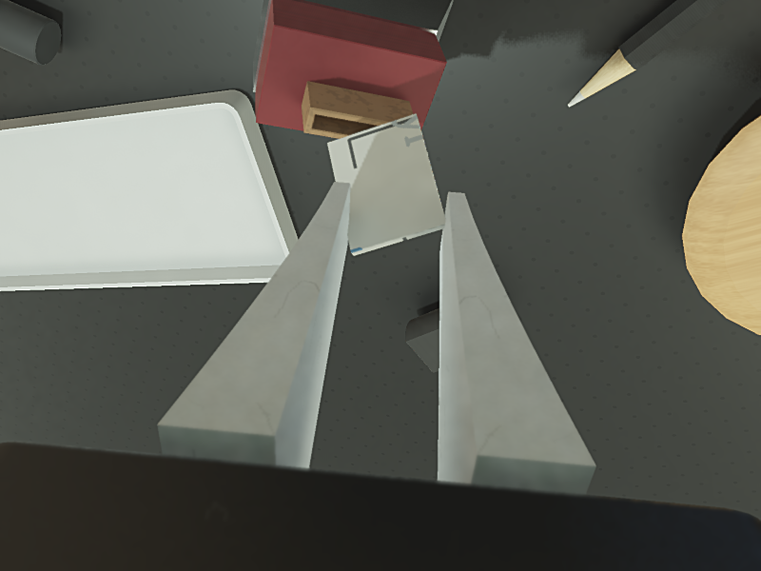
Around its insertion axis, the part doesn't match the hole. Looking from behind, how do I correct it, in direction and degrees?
Clockwise by 34°
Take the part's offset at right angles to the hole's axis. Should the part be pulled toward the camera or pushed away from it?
pushed
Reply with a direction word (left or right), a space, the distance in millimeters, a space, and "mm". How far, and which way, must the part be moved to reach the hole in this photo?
left 3 mm
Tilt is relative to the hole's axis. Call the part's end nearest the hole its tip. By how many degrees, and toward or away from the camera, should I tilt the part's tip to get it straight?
23 degrees, away from the camera.
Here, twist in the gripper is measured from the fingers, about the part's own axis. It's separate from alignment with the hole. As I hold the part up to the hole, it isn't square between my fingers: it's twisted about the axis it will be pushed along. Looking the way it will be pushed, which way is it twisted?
Counterclockwise
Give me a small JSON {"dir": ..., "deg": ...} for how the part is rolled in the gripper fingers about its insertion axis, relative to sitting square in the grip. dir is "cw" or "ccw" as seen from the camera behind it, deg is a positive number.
{"dir": "ccw", "deg": 15}
